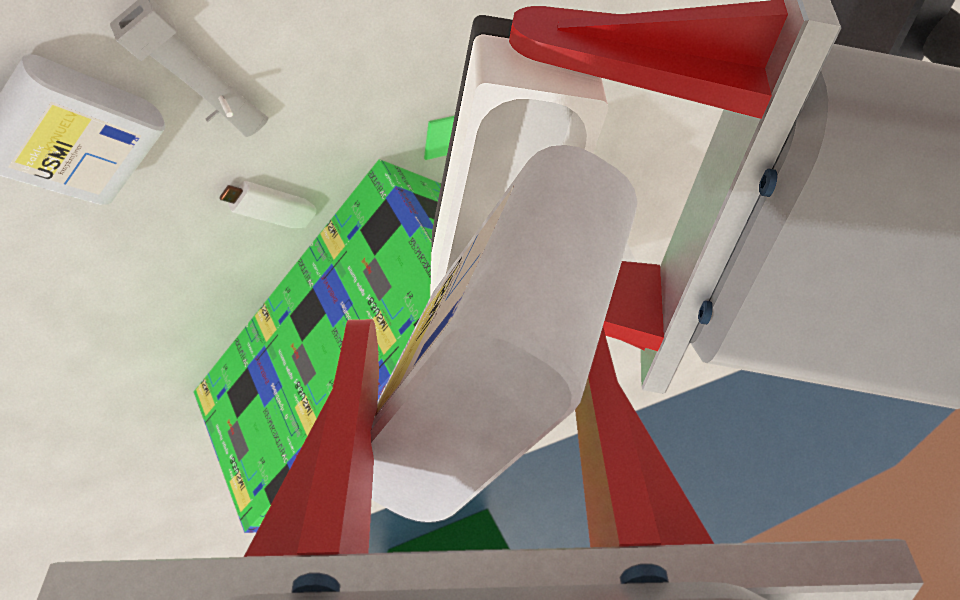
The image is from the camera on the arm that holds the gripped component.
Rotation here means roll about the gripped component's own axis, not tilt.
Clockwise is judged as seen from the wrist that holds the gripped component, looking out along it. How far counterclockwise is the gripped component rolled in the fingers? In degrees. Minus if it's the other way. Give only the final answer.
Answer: -27.7
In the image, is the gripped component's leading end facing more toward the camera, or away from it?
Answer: Away
